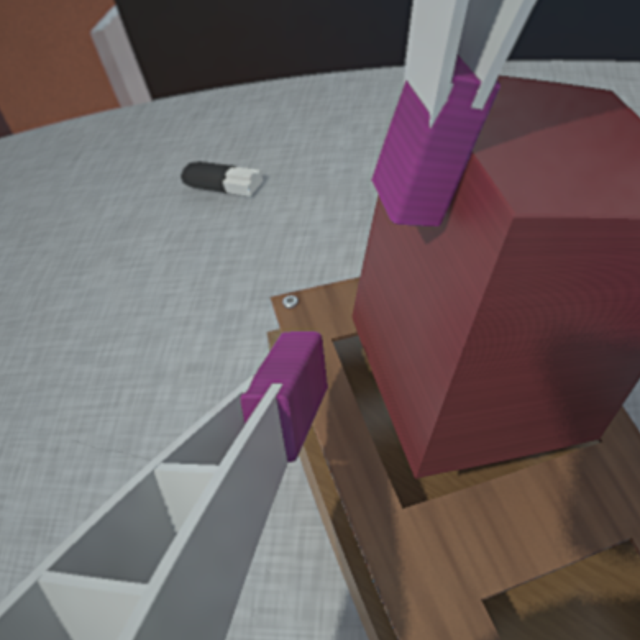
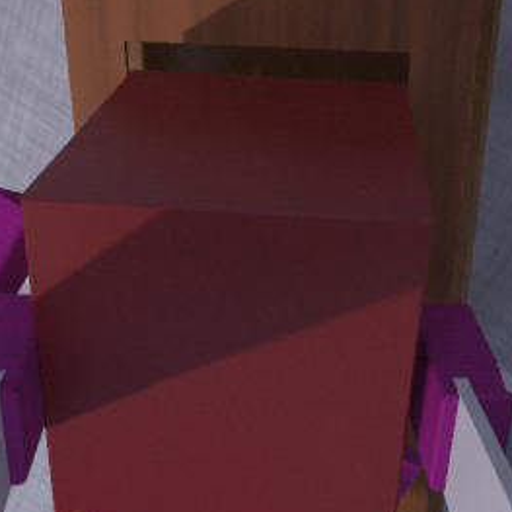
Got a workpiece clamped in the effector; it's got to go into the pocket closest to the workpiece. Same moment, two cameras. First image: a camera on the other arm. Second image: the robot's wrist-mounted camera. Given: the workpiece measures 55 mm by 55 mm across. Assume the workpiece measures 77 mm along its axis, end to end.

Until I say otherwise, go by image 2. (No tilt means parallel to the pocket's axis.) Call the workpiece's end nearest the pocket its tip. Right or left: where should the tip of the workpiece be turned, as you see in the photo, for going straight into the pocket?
right

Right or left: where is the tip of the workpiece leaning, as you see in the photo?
left

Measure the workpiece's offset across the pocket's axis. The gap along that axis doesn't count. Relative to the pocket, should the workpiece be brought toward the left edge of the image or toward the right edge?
It should be brought toward the left edge.

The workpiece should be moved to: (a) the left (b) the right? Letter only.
a

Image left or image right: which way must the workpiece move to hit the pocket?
Image left

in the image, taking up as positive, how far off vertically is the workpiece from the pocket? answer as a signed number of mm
-1.9 mm

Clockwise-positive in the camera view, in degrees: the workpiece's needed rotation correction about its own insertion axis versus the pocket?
-2°
